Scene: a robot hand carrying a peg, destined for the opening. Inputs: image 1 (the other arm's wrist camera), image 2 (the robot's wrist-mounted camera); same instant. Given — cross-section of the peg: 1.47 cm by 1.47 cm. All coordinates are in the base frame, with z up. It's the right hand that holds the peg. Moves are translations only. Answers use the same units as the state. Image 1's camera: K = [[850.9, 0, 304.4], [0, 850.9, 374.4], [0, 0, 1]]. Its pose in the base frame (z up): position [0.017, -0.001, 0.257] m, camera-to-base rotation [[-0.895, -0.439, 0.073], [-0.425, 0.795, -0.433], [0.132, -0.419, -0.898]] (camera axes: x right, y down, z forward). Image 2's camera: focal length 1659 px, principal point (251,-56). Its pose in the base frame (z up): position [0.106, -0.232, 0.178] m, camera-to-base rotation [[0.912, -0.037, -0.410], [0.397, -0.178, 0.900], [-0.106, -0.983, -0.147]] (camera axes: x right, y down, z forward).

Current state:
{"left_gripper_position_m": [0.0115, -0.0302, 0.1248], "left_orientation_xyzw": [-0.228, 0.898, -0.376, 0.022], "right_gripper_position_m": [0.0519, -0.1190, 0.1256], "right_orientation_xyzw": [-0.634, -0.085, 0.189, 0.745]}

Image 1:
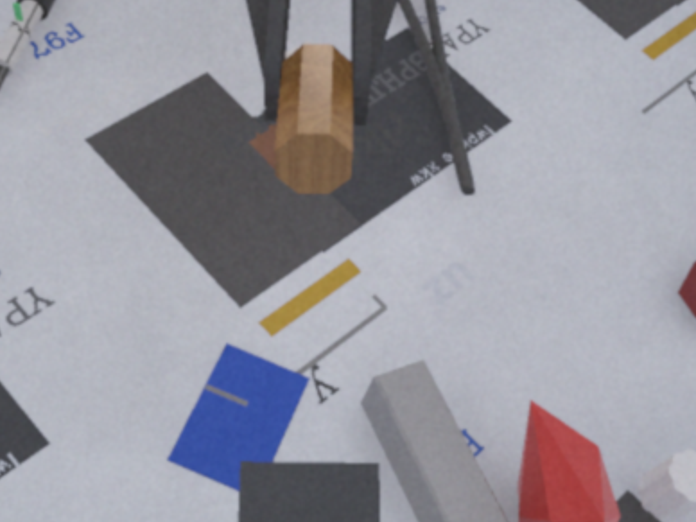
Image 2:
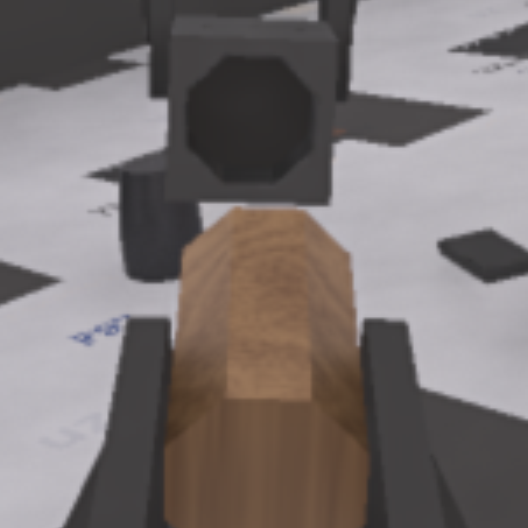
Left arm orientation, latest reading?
[-0.228, 0.898, -0.376, 0.022]
